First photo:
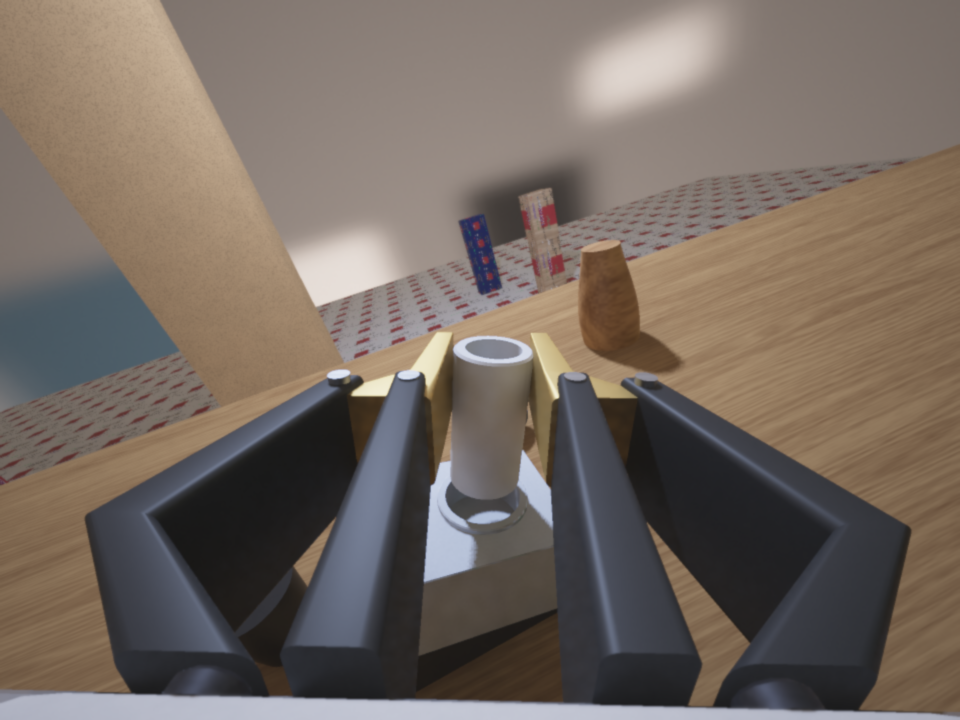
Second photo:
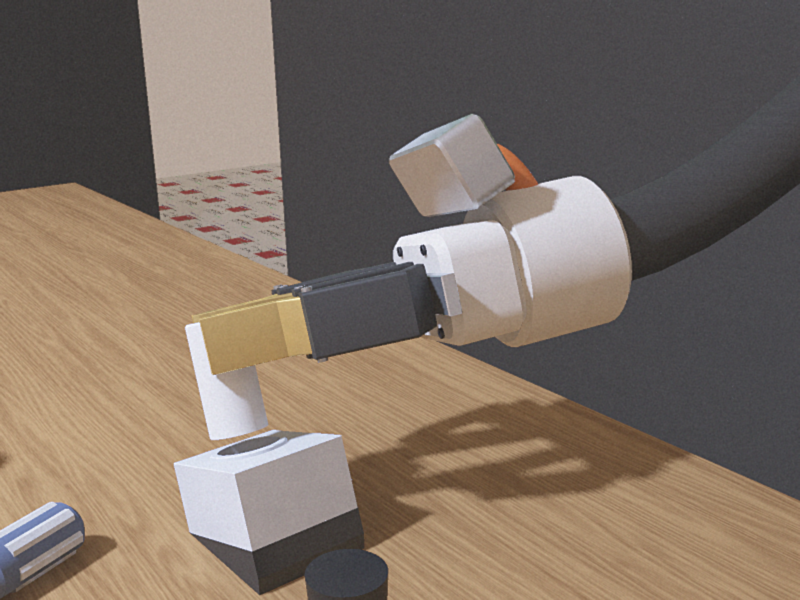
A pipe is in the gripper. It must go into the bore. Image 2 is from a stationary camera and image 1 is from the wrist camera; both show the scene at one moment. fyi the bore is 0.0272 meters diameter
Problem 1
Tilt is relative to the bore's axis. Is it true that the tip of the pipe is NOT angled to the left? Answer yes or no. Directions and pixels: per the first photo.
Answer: no

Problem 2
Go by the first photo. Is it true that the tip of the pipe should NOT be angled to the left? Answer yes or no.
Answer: yes

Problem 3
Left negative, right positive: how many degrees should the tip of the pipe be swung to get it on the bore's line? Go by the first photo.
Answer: 2°

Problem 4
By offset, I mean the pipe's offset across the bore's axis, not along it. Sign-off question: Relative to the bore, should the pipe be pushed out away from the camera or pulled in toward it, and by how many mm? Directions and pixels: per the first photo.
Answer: In toward the camera, 2.3 mm
